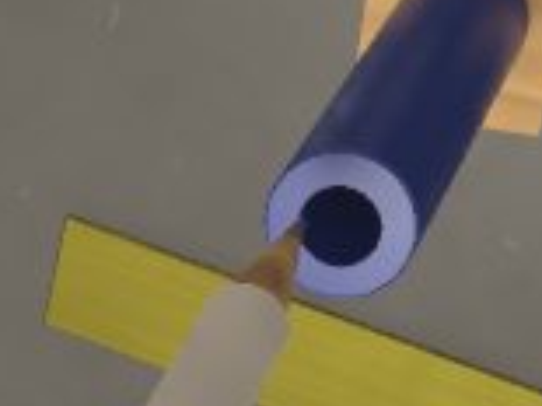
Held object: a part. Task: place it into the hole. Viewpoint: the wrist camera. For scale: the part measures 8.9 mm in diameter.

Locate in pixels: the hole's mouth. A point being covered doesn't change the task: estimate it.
[339, 227]

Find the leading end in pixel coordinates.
[302, 221]

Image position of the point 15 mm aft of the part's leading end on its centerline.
[255, 305]

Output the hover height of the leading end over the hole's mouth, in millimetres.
7.8 mm

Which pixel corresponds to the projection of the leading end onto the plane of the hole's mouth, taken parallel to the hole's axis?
[322, 189]

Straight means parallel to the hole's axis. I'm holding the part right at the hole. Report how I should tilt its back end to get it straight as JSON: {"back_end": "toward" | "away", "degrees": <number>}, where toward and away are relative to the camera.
{"back_end": "toward", "degrees": 7}

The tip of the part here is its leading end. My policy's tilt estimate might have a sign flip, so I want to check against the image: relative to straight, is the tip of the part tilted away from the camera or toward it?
The tip is tilted toward the camera.

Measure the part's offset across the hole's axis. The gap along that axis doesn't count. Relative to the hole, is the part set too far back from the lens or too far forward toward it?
Too far forward toward the lens, 2.7 mm.

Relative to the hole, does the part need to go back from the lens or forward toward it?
Back from the lens, 2.7 mm.

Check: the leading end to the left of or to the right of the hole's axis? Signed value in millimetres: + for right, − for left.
-3.8

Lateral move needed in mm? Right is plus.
3.8 mm
